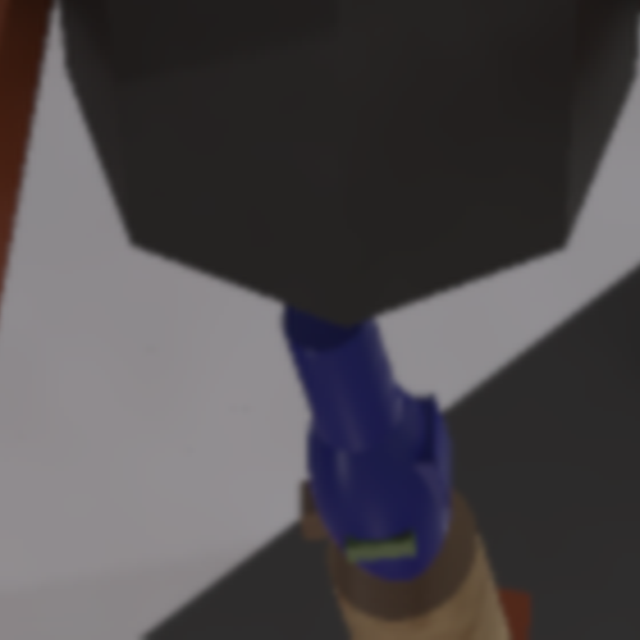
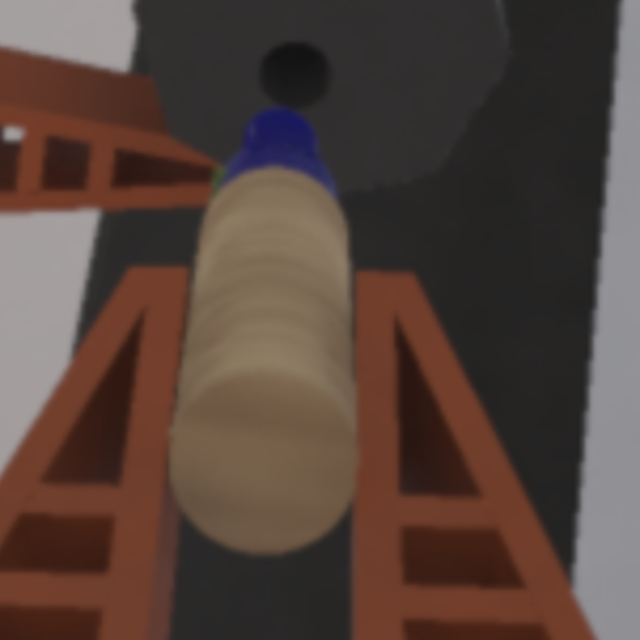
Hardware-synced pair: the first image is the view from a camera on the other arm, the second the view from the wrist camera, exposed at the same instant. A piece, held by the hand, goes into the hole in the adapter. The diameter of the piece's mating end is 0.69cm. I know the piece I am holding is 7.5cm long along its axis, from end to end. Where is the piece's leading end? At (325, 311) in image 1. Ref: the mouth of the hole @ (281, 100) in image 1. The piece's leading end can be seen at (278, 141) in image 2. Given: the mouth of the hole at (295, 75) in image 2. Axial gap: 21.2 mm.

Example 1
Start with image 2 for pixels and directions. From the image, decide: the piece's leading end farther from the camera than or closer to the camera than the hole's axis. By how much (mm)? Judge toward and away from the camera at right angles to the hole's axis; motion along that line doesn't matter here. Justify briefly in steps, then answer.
Image 2: tip at (278, 141), hole at (295, 75)
Image 1: tip at (325, 311), hole at (281, 100)
Let g be the gap along the axis, d the offset away from image 2's camera, and s the offset to the right in image 2
s ≈ -1.4 mm
In image 2 it looks 6.4 mm out along the axis: 0.42 g + 0.91 d + 0.01 s = 6.4
In image 1 it looks 14.9 mm out along the axis: 0.64 g - 0.13 d - 0.76 s = 14.9
Solving: g = 21.1 mm, d = -2.7 mm
Final answer: Closer, 2.7 mm
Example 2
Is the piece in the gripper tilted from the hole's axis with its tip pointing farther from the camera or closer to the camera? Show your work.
If it were straight, the piece would be seen about 27° from end-on
It's seen about 16° from end-on
Its back end leans 27 - 16 = 11° closer to the camera, so its tip points farther from the camera
Final answer: Farther
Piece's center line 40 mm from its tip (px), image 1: (426, 620)
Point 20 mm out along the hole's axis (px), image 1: (289, 282)
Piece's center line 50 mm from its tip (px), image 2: (270, 325)
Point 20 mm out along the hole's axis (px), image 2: (291, 162)
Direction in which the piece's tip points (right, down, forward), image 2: [0.04, -0.13, 0.99]
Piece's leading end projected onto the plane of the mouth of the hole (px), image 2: (283, 50)
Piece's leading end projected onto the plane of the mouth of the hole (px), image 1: (318, 120)
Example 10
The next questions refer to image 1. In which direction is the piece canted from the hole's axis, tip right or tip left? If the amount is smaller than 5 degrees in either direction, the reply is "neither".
Left
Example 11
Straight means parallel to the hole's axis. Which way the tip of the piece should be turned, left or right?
It should be turned to the right.
